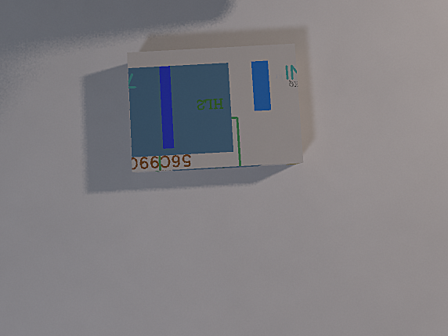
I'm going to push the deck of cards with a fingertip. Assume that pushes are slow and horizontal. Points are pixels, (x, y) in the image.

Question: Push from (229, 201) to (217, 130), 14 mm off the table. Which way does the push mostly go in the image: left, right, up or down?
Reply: up

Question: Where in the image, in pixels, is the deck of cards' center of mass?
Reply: (213, 109)

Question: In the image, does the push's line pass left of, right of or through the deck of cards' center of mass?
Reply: Through it

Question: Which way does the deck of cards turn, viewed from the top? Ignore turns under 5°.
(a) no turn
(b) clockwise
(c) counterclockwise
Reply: a
